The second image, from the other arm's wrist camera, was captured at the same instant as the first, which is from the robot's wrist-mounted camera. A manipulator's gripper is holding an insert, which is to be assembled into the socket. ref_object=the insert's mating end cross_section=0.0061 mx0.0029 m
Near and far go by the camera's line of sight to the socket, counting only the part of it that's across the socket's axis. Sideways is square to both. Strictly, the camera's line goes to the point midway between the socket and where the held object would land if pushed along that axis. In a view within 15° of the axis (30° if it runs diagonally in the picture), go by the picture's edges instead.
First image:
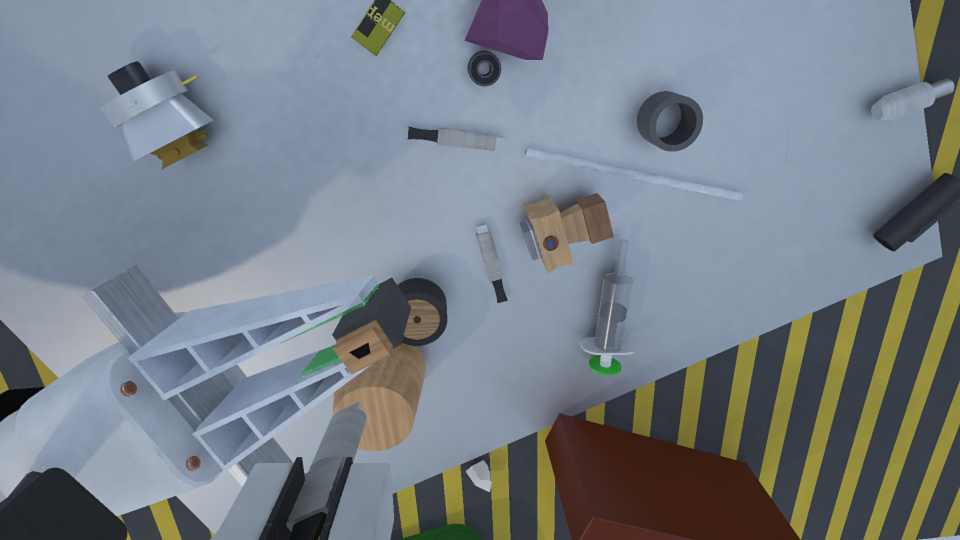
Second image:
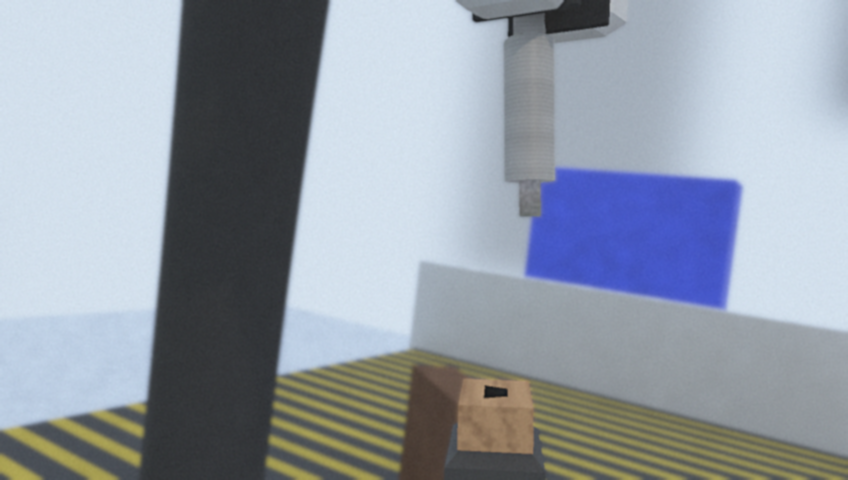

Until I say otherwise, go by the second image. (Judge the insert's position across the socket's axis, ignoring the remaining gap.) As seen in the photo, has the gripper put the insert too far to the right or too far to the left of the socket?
It has put it too far to the right.

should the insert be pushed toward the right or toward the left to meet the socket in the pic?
toward the left
